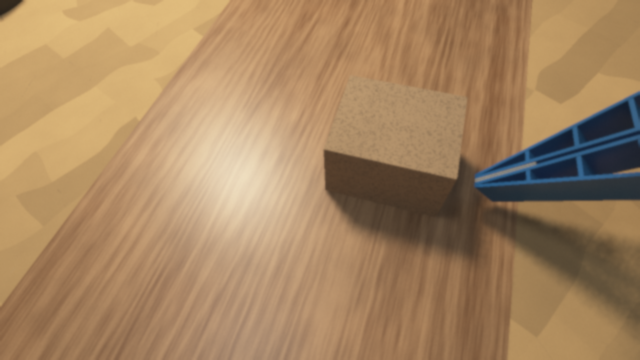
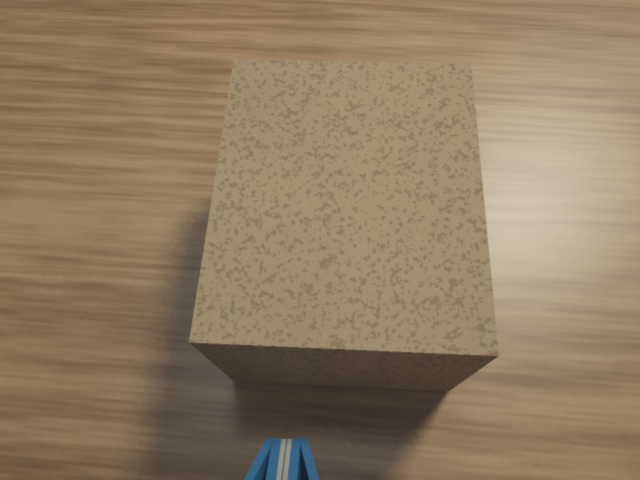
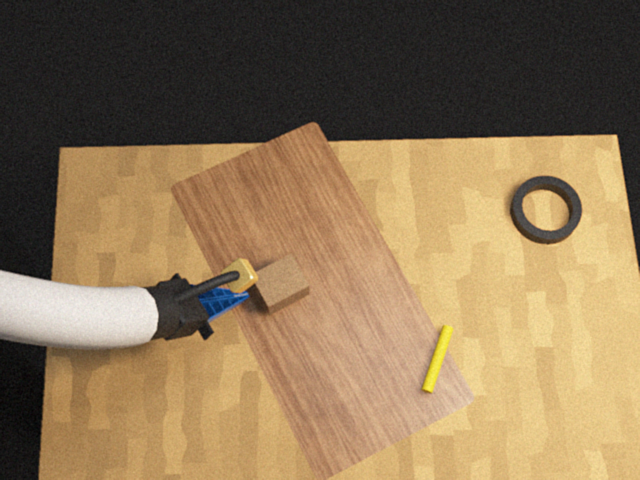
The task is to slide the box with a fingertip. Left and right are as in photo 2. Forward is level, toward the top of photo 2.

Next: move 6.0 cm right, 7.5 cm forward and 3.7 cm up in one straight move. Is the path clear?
No
